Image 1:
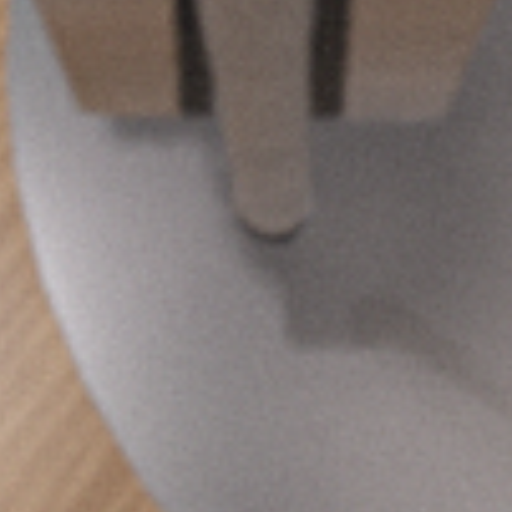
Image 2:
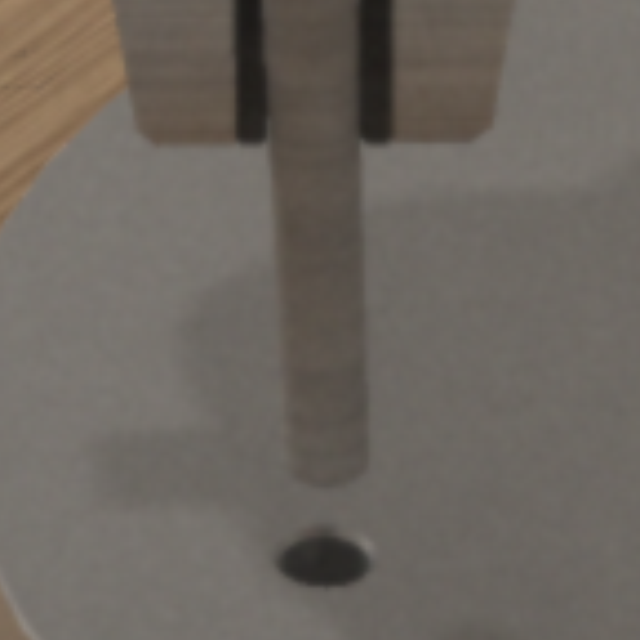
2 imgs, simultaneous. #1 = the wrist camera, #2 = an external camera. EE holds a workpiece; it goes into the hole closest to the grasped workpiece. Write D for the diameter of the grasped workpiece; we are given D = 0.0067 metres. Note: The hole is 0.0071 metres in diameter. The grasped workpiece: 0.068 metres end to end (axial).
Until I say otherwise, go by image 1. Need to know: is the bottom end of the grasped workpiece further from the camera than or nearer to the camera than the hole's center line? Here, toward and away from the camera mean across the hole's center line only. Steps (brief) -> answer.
Image 1: bottom at (274, 203), hole at (274, 207)
Image 2: bottom at (327, 469), hole at (325, 556)
Let g be the gap along the axis, d the offset away from image 1's camera, and s the offset to the right in image 1
s ≈ 0.0 mm
In image 1 it looks 0.4 mm out along the axis: 0.31 g + 0.95 d = 0.4
In image 2 it looks 6.6 mm out along the axis: 0.81 g + 0.58 d + 0.01 s = 6.6
Solving: g = 10.2 mm, d = -2.9 mm
=> Nearer

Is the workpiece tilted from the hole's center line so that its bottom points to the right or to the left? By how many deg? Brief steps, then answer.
Bottom at (274, 203)
30 mm back along its center line: (263, 85)
If it were straight, that would be at (280, 74)
The difference has a component of 17.2 px to the left
At about 13.96 px/mm, that's 17.2 / 13.96 = 1.2 mm
Its tail end leans asin(1.2 / 30) = 2° that way, so its bottom points to the right
=> Right, 2°
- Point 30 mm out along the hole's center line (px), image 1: (279, 93)
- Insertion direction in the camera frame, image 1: [0.02, 0.32, 0.95]
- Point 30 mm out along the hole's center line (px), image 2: (329, 225)
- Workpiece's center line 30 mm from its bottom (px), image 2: (314, 132)
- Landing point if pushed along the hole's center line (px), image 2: (325, 577)
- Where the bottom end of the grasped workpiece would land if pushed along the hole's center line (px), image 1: (273, 233)
